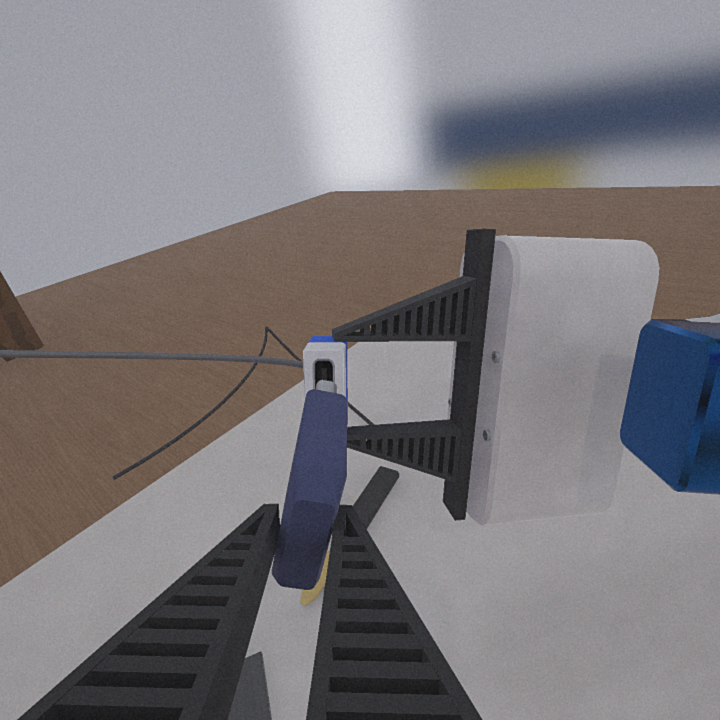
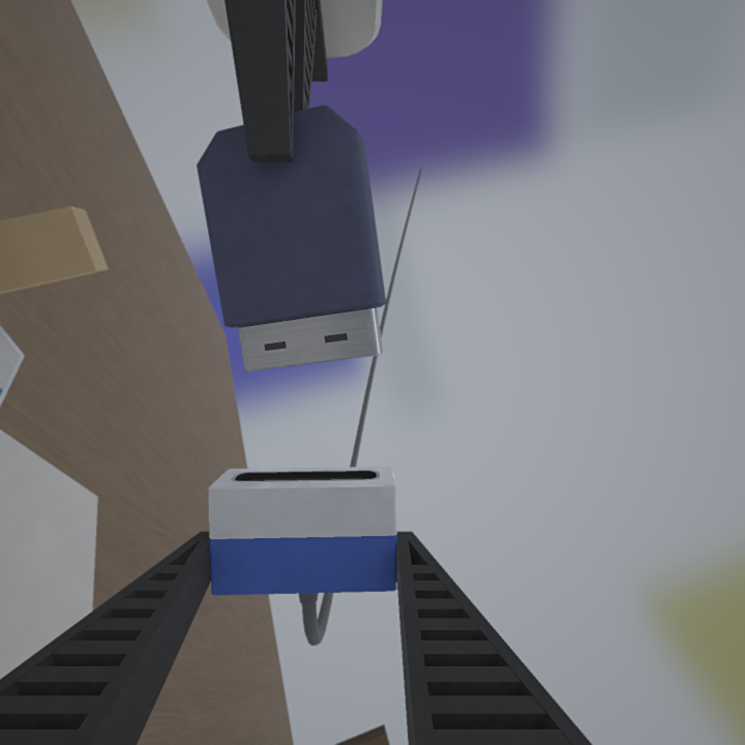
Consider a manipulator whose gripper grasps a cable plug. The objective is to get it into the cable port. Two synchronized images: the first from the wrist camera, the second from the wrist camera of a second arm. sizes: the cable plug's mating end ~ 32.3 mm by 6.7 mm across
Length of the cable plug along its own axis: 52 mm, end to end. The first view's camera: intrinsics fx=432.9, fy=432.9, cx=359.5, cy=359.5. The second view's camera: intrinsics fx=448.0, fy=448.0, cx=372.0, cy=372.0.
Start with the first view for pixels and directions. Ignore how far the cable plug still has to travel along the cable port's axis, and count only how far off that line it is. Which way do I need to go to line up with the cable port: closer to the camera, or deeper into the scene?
Deeper into the scene.
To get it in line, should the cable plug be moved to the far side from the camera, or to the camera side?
To the far side from the camera, 2 mm.
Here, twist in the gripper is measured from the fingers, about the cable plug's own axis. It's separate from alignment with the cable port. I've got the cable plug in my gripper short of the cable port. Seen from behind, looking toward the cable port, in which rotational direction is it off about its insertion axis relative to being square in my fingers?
Clockwise
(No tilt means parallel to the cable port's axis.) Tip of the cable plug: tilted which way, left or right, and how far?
5° to the left
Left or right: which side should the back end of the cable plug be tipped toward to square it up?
Left
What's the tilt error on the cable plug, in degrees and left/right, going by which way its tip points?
5° left
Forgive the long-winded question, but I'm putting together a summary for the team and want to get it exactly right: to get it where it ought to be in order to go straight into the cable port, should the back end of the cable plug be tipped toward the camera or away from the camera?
Toward
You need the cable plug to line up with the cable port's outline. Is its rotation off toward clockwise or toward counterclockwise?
It's off toward clockwise.
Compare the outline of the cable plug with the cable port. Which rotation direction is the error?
Clockwise
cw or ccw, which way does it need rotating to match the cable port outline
ccw
